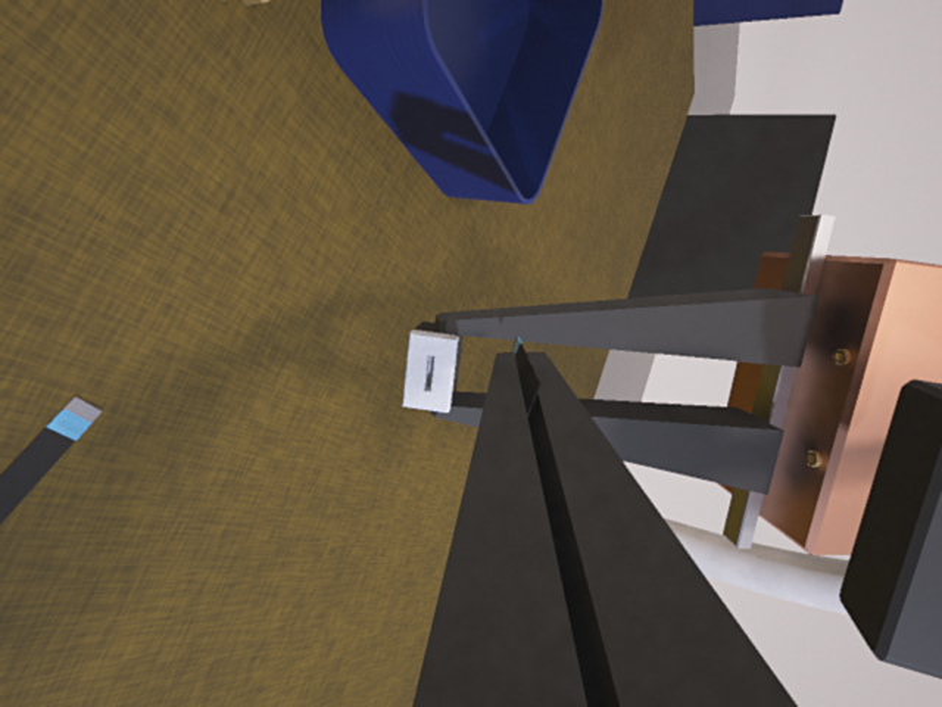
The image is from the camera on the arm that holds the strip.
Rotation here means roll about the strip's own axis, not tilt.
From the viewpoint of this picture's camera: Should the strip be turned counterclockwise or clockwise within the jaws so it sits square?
Counterclockwise
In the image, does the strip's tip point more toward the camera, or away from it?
Away
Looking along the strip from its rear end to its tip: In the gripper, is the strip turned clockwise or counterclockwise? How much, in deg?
Clockwise, 21°
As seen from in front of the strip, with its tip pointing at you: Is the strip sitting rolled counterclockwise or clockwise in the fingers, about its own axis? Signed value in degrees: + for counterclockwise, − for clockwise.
21
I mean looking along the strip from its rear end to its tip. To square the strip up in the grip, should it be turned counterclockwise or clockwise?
Counterclockwise
